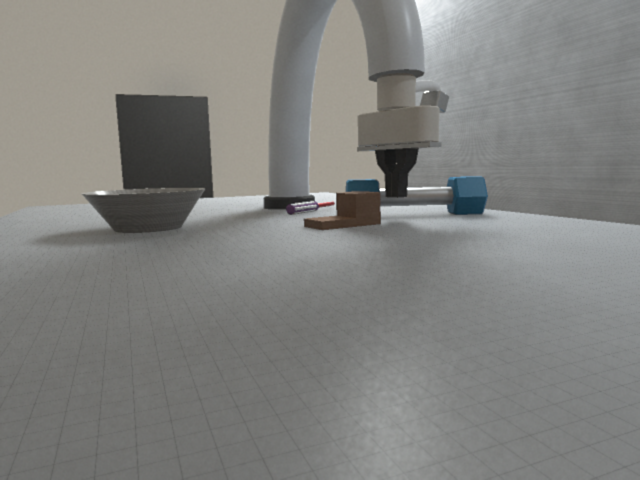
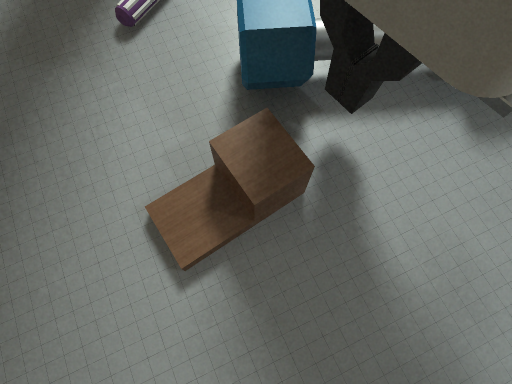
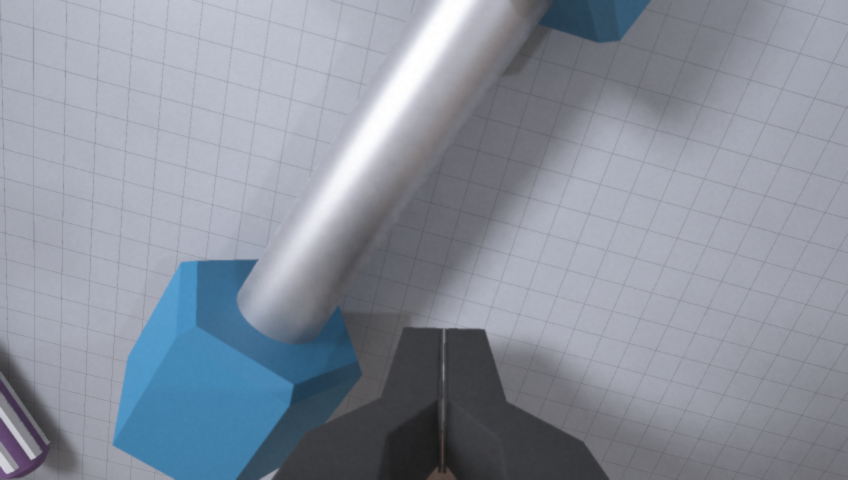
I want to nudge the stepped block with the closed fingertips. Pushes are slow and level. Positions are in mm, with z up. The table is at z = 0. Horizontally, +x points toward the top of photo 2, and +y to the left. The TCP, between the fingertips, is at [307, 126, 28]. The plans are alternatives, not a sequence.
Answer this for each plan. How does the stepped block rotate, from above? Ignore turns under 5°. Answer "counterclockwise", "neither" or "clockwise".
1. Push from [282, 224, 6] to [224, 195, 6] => counterclockwise
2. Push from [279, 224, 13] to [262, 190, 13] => clockwise
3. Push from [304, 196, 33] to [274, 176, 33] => clockwise
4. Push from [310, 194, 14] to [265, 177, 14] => clockwise
